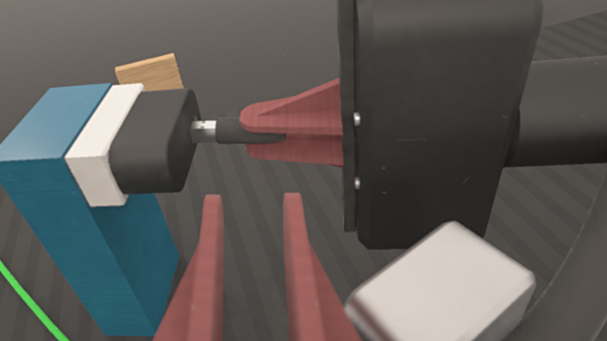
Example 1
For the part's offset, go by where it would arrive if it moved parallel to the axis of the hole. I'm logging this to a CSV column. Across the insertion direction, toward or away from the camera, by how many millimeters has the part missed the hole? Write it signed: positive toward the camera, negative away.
6.9
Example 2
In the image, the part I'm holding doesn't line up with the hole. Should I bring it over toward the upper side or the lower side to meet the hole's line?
upper
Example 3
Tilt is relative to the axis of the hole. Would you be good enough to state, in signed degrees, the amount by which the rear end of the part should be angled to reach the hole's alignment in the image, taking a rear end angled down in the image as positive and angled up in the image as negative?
-3°
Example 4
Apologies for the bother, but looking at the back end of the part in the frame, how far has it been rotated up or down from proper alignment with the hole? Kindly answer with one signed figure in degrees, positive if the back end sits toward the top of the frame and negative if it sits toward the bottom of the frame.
-3°
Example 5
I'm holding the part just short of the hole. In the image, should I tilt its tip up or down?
Down
